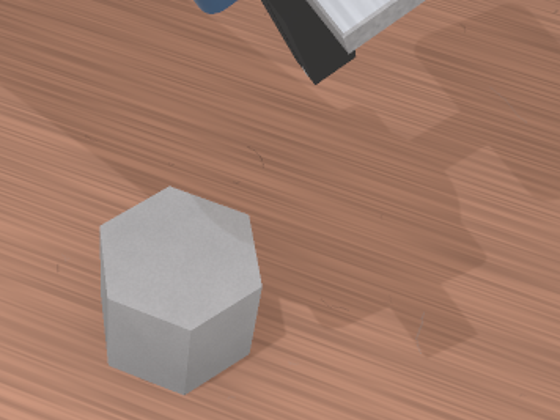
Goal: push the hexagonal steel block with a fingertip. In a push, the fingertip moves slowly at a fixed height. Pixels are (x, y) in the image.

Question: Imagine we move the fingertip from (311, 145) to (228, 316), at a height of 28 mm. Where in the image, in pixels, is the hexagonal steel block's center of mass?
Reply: (176, 292)

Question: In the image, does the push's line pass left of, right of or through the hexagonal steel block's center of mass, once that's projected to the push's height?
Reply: Right of it

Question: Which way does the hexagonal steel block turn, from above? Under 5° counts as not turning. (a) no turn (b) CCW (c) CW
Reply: c
